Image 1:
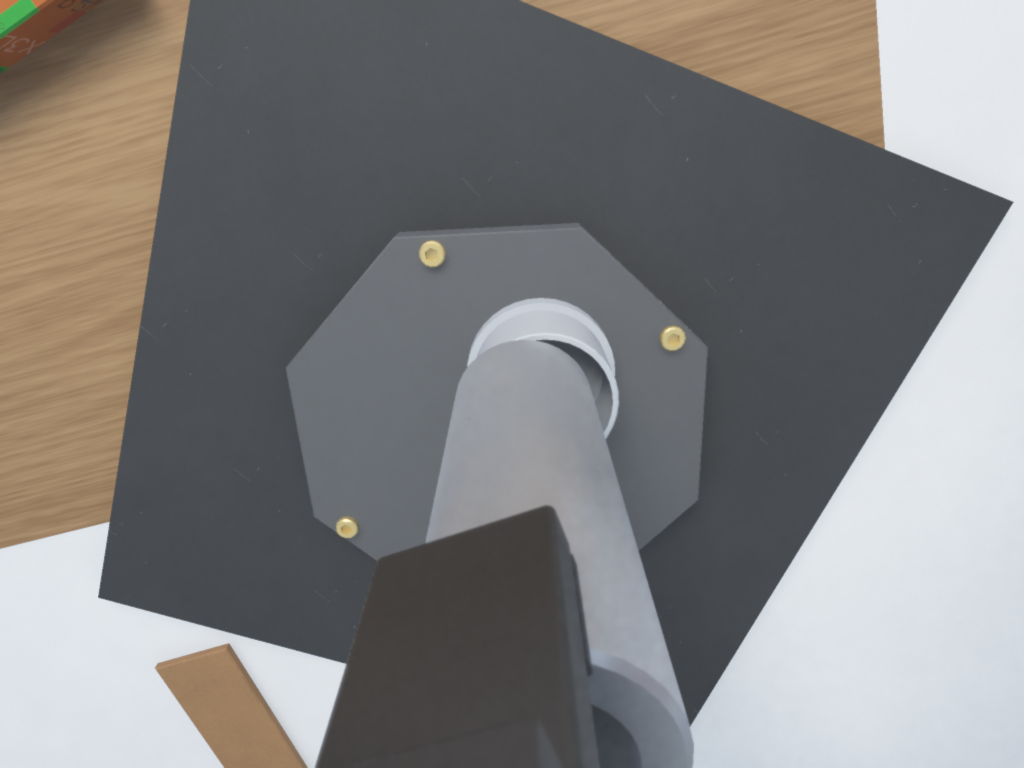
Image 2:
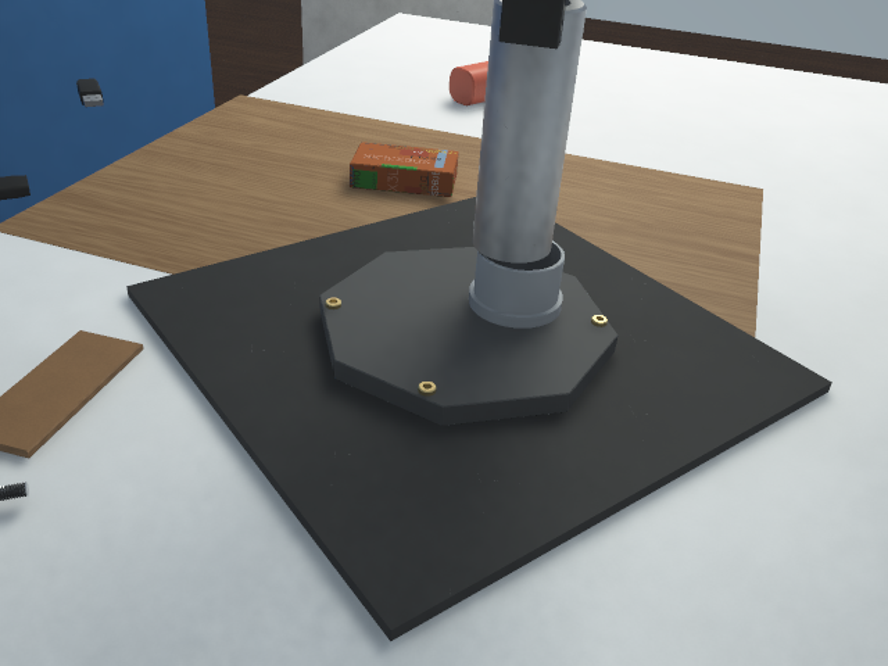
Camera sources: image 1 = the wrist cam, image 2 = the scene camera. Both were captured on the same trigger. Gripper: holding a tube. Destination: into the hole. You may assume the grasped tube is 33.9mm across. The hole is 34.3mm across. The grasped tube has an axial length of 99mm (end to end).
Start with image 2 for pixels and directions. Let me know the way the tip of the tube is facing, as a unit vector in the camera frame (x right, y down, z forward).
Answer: [-0.06, 0.83, 0.55]
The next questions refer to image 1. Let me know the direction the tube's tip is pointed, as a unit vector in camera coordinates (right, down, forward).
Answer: [0.00, -0.37, 0.93]
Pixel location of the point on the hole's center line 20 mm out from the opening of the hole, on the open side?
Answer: (548, 440)
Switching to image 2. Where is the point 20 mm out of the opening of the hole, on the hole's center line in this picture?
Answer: (526, 207)
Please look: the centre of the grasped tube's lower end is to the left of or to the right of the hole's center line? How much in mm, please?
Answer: 4.4 mm left
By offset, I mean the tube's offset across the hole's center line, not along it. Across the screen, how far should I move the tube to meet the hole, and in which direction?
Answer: 4.4 mm to the right
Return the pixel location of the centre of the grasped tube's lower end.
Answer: (511, 243)
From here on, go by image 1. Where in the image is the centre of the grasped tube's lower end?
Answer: (523, 405)
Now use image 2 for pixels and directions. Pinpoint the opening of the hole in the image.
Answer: (521, 250)
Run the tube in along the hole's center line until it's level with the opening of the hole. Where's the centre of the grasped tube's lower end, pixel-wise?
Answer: (511, 246)
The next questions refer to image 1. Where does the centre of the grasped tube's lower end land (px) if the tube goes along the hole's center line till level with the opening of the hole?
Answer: (523, 403)
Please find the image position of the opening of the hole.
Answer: (544, 404)
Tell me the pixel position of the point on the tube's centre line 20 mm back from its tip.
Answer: (525, 441)
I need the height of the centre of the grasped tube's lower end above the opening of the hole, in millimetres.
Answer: 1.3
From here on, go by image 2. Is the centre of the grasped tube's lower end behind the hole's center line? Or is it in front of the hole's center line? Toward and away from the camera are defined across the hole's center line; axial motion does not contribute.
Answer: behind
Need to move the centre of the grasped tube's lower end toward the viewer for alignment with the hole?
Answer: yes
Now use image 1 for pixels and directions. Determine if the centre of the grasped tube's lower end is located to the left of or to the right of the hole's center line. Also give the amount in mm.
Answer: 5.1 mm left
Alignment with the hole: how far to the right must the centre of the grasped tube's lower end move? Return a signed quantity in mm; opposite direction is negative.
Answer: 5.1
